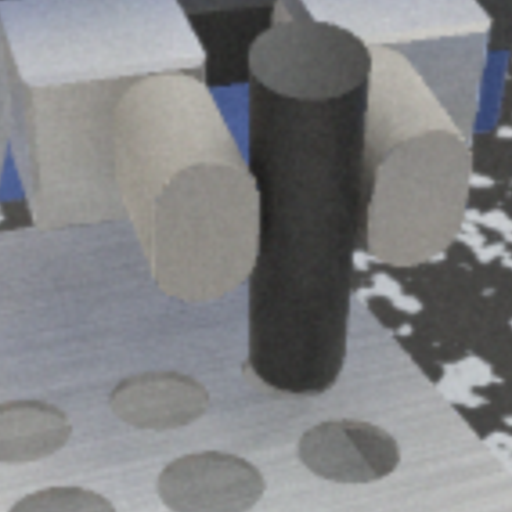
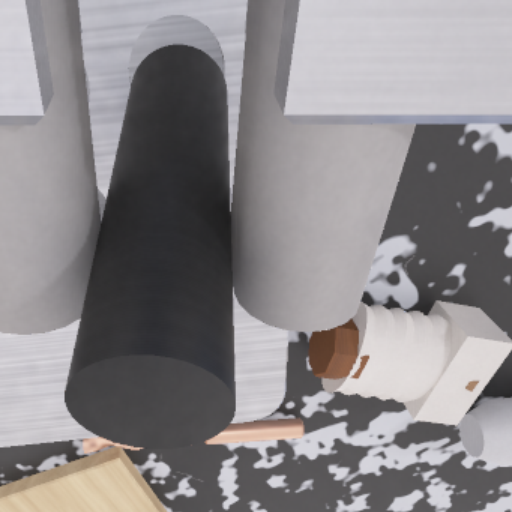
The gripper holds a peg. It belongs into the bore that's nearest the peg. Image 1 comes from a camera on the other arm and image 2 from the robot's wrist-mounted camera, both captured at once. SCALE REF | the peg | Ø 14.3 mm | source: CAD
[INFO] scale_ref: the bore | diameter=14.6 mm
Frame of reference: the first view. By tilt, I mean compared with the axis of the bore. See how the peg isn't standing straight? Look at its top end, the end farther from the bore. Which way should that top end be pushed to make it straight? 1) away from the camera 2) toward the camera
1

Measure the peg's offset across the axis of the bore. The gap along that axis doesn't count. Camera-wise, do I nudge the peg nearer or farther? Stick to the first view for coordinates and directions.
farther

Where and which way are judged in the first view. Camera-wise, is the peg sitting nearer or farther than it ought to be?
nearer

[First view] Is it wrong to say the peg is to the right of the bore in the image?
No

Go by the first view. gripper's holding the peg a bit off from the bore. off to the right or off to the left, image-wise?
to the right
